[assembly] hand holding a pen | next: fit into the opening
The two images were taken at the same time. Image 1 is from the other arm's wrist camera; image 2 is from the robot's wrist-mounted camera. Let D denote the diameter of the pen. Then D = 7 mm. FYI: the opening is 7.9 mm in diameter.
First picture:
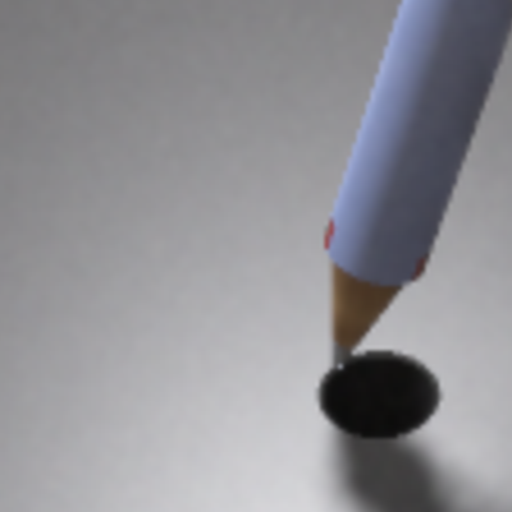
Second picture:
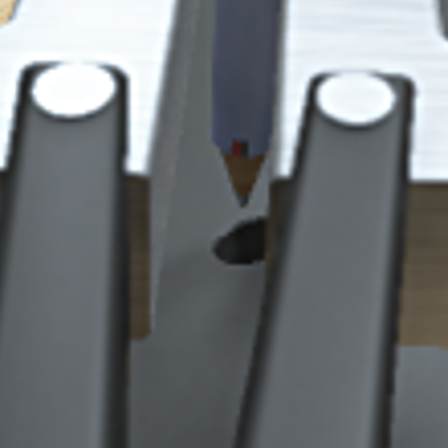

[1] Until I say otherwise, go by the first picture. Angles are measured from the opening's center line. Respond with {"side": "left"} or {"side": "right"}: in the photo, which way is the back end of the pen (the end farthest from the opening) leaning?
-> {"side": "right"}
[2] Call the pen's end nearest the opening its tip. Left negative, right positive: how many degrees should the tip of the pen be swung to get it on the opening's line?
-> 17°
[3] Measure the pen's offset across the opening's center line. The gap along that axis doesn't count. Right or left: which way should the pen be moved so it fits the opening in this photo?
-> right
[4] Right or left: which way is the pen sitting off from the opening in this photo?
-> left
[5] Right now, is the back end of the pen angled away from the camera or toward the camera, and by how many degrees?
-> Away from the camera, 7 degrees
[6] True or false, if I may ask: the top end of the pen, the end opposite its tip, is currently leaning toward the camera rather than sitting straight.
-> False
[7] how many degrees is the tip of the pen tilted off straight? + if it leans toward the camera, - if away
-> +7°
